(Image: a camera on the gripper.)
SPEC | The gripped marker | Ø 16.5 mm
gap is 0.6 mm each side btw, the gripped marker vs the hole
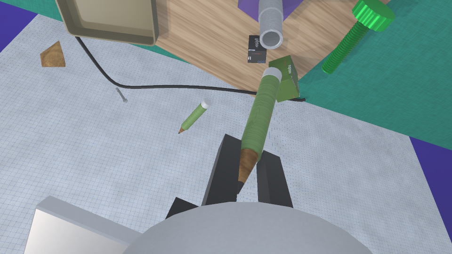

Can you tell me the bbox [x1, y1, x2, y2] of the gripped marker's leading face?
[264, 67, 280, 80]
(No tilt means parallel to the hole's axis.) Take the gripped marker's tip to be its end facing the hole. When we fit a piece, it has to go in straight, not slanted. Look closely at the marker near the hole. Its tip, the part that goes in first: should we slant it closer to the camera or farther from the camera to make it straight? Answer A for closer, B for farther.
A
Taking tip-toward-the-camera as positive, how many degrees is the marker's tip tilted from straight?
-5 degrees
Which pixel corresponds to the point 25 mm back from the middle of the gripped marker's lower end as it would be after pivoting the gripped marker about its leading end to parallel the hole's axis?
(273, 93)
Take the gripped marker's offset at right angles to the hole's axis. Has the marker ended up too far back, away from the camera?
No
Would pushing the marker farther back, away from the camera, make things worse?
No
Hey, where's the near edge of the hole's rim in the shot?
(271, 32)
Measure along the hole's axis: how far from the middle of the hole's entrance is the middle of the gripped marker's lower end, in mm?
59.0 mm
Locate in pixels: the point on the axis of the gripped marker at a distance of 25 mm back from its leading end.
(267, 91)
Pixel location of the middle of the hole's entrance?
(271, 39)
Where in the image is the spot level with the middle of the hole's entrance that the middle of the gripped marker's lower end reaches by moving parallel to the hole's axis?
(271, 36)
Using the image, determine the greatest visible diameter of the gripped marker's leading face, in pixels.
16
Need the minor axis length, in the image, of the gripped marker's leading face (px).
13
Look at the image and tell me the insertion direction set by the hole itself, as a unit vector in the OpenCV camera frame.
[0.09, -0.76, 0.64]
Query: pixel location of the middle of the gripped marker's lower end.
(272, 74)
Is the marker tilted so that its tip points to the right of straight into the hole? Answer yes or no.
yes
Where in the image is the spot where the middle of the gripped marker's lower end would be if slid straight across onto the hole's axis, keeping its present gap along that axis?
(271, 77)
